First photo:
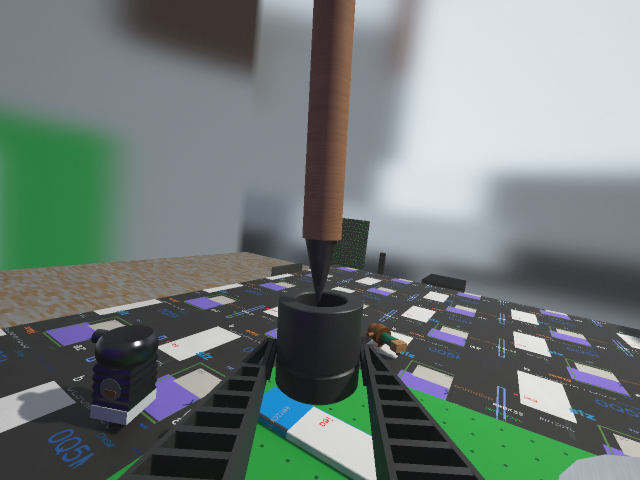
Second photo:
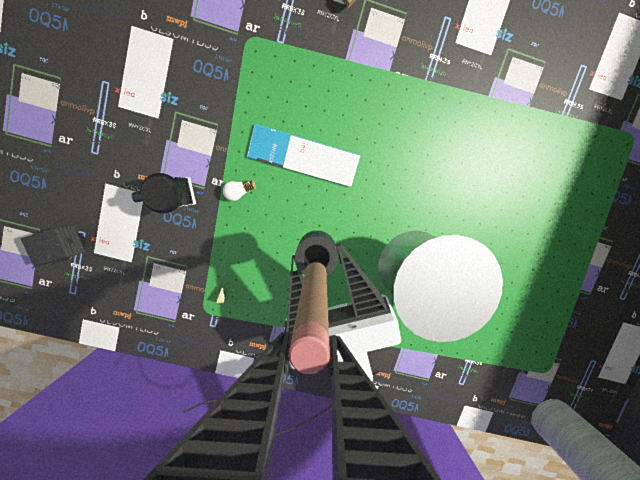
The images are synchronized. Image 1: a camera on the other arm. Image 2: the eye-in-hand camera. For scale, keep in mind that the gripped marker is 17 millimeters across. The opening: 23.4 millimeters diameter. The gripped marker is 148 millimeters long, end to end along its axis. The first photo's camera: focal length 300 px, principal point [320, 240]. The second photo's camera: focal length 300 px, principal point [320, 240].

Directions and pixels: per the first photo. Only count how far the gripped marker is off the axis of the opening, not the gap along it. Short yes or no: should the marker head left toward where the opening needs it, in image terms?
No

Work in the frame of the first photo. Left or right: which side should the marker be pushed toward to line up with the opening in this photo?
right

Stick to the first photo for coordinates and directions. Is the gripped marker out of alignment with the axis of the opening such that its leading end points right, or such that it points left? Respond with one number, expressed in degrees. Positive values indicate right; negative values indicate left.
0.0

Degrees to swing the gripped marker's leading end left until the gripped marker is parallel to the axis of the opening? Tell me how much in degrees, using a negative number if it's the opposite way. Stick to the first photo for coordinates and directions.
0.0

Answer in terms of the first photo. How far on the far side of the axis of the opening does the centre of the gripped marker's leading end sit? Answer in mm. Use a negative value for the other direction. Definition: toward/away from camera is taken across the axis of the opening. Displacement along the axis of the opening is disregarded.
-5.0

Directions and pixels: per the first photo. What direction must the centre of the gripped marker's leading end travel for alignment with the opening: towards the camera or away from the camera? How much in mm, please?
Away, 5.0 mm
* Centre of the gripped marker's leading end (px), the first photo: [318, 300]
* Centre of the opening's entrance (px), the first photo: [321, 298]
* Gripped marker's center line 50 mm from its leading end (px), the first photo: [324, 185]
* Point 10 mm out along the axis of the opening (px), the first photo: [322, 277]
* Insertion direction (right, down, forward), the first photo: [-0.05, 0.99, 0.09]
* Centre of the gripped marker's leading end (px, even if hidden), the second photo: [316, 263]
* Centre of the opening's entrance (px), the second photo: [316, 257]
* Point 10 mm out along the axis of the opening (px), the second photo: [316, 260]
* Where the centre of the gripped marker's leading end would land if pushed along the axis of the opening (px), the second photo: [316, 263]
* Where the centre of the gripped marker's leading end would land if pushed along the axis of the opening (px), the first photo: [318, 301]

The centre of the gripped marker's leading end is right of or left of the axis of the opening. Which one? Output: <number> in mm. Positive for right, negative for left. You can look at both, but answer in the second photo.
0.2
